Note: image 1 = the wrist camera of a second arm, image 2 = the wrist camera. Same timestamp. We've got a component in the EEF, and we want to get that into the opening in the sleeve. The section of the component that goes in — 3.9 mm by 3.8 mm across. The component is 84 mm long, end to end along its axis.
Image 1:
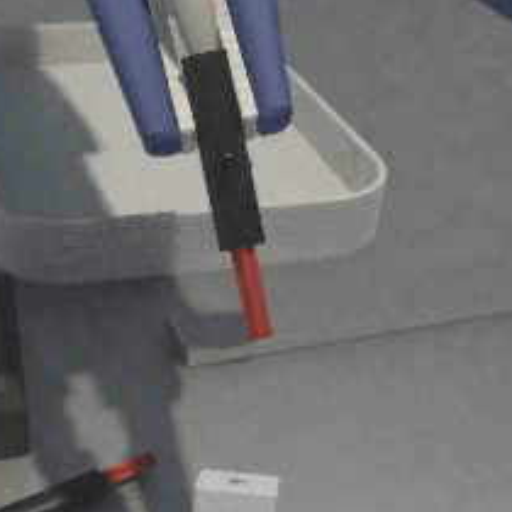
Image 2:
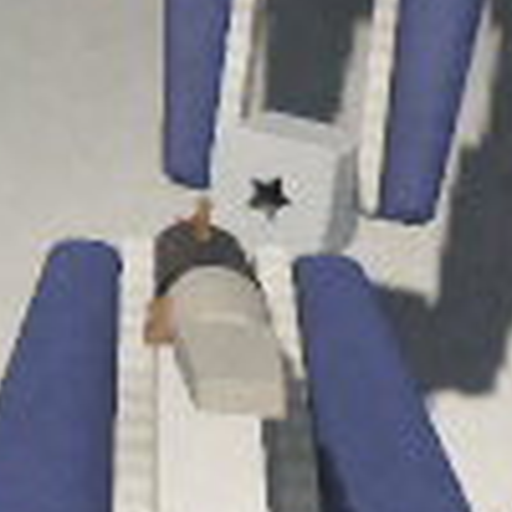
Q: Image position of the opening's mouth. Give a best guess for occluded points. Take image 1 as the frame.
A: (237, 480)
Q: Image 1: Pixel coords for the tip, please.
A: (261, 338)
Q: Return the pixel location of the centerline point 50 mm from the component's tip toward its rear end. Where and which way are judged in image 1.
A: (197, 26)
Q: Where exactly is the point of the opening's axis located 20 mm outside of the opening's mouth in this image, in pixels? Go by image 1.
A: (244, 353)
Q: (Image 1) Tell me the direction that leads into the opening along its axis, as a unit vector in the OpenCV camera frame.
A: [-0.06, 1.00, -0.01]
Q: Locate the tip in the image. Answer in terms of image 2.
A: (191, 231)
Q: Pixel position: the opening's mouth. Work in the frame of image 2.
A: (268, 198)
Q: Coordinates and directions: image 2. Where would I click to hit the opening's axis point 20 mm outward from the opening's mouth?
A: (226, 221)
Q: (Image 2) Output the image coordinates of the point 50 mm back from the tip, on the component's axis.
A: (213, 304)
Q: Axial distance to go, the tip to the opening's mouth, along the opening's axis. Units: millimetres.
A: 22.4 mm
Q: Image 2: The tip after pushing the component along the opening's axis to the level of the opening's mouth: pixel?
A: (242, 204)
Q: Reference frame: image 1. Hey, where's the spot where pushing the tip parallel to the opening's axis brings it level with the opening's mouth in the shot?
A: (254, 480)
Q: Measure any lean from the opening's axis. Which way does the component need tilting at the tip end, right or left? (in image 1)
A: Left
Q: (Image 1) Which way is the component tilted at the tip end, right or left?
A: Right
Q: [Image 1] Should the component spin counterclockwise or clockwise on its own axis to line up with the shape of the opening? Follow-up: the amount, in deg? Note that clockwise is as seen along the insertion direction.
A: Unclear from this view: somewhere between 15 degrees clockwise and 16 degrees counterclockwise. A closer look or another angle would help.
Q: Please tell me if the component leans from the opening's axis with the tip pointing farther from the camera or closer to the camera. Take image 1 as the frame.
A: Farther
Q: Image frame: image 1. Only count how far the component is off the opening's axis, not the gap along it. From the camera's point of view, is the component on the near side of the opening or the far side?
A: The far side.
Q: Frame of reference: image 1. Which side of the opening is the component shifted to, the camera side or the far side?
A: The far side, 1.2 mm.
